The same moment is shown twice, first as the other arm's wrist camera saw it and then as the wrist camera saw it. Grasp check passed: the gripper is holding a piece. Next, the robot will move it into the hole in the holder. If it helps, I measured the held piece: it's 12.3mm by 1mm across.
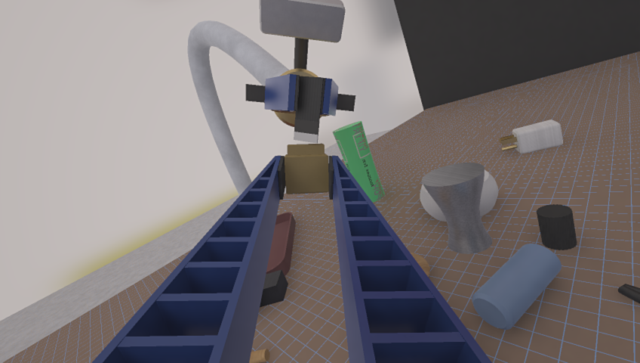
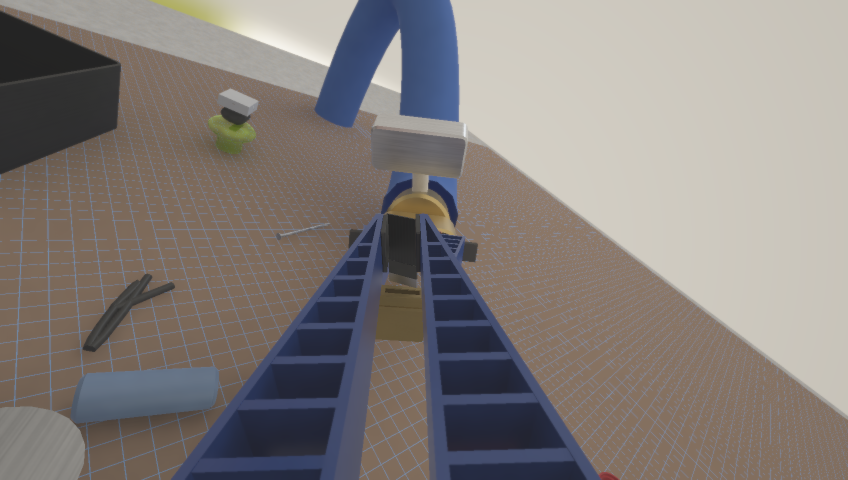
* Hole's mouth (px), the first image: [305, 144]
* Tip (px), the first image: [305, 141]
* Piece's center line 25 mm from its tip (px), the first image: [309, 87]
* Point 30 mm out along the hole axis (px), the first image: [303, 80]
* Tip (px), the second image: [403, 283]
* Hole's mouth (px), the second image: [402, 291]
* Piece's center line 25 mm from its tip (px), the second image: [401, 227]
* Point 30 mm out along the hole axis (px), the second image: [410, 227]
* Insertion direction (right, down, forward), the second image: [-0.12, 0.83, 0.55]
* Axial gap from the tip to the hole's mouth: 0.001 m
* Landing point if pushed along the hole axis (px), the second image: [403, 286]
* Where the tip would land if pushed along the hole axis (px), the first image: [305, 144]

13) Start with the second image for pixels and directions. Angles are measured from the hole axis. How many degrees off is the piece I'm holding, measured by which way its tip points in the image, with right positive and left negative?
7°

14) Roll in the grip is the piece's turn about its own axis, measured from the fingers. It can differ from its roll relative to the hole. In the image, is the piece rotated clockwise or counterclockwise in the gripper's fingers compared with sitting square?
clockwise

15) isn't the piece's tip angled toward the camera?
yes

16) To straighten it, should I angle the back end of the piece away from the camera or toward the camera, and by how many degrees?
Toward the camera, 6 degrees

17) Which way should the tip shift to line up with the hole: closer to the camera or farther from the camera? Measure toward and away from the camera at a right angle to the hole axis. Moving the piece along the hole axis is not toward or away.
Closer

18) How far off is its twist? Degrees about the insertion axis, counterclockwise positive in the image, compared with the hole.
-27

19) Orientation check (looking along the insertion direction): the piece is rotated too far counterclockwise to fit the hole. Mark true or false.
False
